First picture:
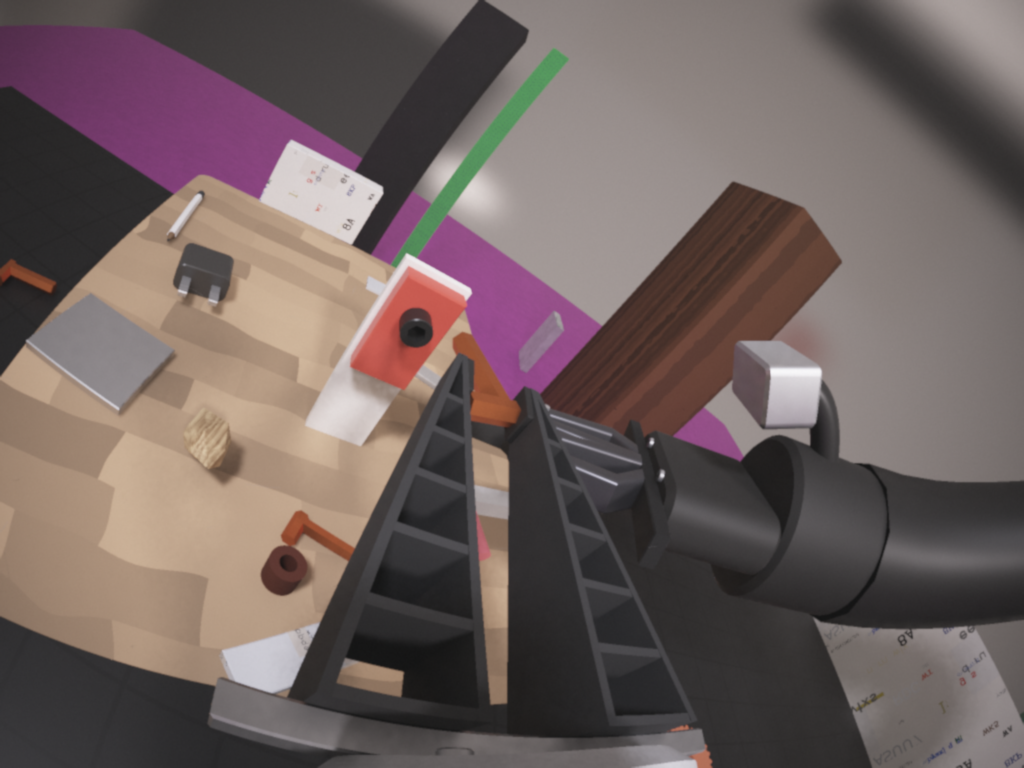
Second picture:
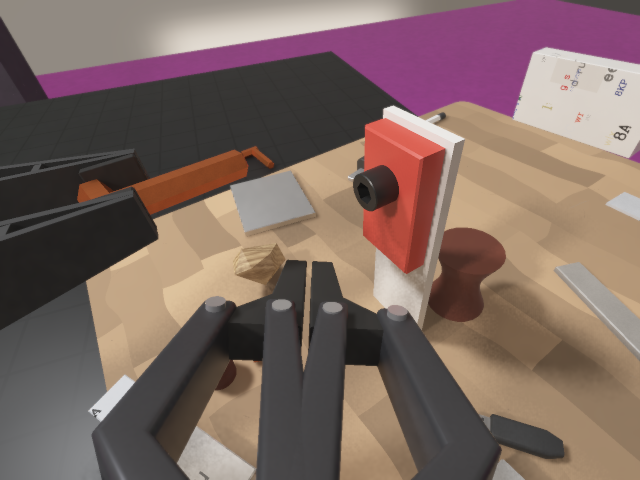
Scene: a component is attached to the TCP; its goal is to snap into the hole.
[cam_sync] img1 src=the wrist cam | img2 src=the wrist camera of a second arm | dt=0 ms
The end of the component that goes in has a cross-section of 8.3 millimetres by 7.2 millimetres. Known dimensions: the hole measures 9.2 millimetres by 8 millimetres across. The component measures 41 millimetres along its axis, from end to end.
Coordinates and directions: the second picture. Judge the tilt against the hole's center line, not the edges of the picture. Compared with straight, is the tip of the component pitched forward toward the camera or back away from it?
The tip is pitched back away from the camera.
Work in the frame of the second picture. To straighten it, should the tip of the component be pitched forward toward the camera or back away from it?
The tip should be pitched forward toward the camera.
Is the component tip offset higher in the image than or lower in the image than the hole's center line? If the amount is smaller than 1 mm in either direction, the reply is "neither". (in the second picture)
higher
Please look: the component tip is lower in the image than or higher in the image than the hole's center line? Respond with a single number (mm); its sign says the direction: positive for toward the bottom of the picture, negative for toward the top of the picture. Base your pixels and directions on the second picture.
-24
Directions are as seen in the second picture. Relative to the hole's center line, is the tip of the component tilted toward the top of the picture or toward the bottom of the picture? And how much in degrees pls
up, 2°
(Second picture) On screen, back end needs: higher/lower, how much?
Higher, 2°
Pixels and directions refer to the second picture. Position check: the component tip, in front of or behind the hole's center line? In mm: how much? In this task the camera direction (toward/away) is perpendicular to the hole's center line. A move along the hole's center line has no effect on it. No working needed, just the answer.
in front, 16 mm
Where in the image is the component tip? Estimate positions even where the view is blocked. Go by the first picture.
(461, 340)
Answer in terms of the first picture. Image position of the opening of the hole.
(416, 334)
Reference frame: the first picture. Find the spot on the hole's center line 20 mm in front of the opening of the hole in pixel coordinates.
(418, 360)
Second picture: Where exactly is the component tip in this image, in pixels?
(241, 162)
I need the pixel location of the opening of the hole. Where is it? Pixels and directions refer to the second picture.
(364, 193)
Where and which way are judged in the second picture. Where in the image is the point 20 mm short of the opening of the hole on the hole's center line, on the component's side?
(320, 212)
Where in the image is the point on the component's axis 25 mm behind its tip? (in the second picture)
(158, 193)
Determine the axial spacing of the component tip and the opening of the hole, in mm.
44 mm
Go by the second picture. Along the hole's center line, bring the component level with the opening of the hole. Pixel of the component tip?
(363, 120)
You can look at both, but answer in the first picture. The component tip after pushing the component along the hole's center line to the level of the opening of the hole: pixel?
(449, 283)
